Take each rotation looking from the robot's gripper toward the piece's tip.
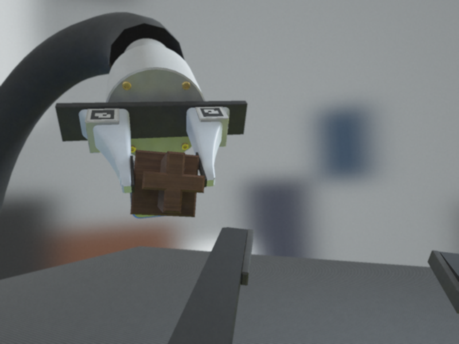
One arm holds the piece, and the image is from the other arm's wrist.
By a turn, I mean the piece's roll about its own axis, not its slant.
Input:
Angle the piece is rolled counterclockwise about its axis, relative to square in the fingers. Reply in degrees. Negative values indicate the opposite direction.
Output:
8
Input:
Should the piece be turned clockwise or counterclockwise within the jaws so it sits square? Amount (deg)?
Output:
clockwise, 8°
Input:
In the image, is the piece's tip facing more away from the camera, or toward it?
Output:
toward
